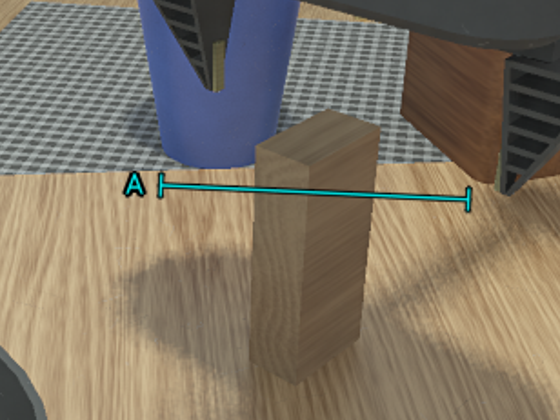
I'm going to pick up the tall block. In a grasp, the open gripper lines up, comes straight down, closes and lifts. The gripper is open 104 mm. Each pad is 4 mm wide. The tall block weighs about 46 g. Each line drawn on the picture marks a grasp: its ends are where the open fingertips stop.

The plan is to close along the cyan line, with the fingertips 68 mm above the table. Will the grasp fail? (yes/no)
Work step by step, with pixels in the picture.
Open fingertips: (160, 185) and (468, 199)
Way in: clear.
The fingers overlap it by 21 mm from their tips.
Width at the pads: 33 mm
Once gripped, the pads press on it about 15° from head-on.
Weight: about 46 g
Center of mass: (311, 249), 1 mm horizontally from the middle of where it's gripped
The pads can hold that.
Answer: no
